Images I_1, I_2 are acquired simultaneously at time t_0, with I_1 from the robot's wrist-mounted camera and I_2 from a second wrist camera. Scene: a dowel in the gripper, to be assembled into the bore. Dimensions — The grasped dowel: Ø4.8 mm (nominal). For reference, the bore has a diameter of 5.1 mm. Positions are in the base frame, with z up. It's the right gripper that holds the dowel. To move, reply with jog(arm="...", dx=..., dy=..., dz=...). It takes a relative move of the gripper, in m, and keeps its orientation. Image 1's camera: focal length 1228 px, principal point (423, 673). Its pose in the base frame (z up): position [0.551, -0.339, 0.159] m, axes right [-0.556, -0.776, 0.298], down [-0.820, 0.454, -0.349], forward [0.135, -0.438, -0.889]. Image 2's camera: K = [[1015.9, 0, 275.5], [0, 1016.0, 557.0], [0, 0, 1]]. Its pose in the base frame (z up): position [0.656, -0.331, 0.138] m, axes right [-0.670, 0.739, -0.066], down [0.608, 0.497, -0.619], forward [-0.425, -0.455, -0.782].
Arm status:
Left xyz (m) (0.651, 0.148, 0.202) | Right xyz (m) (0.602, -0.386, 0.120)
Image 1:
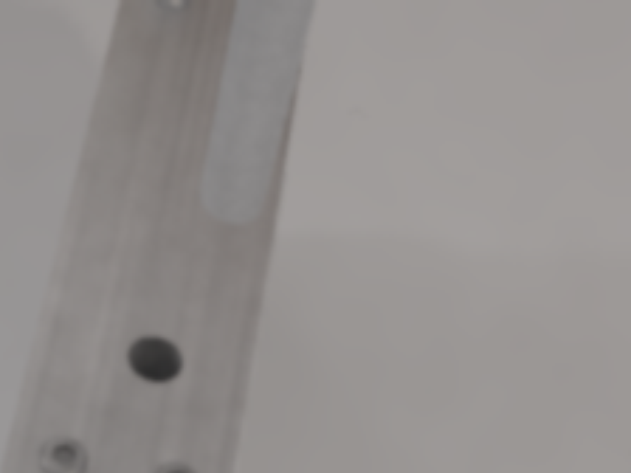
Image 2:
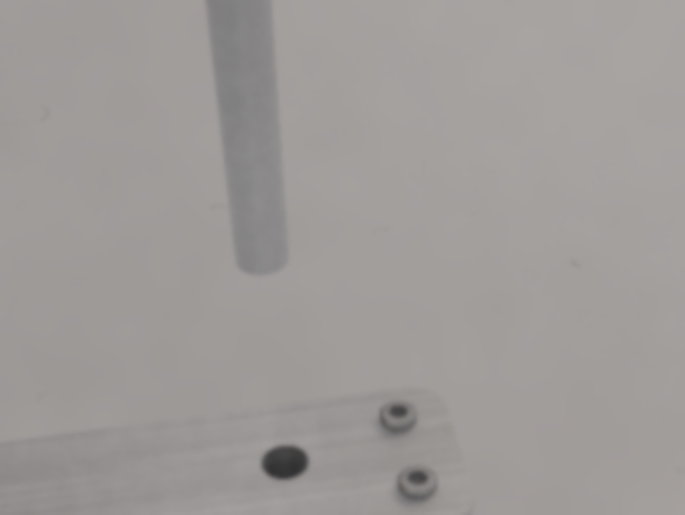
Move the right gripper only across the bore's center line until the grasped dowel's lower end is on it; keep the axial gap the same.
jog(arm="right", dx=0.002, dy=0.003, dz=0.000)
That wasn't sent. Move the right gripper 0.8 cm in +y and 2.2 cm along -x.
jog(arm="right", dx=-0.022, dy=0.008, dz=0.000)
